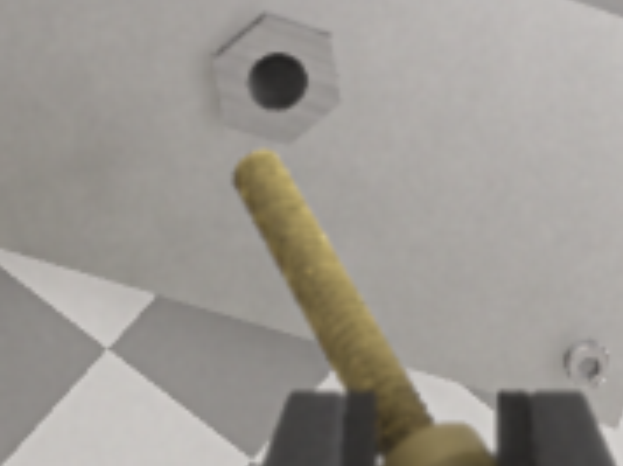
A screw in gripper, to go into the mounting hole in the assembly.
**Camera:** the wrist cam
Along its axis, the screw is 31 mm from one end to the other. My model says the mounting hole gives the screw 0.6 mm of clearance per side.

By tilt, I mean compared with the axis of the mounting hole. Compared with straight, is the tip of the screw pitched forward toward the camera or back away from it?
The tip is pitched forward toward the camera.
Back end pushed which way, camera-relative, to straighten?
Toward the camera.
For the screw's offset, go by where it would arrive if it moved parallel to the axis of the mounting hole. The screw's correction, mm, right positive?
2.5 mm
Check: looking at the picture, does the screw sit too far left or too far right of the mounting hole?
Too far left
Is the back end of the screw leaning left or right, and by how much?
Right, 16.5°
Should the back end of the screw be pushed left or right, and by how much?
Left, 16.5°
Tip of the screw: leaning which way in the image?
Left
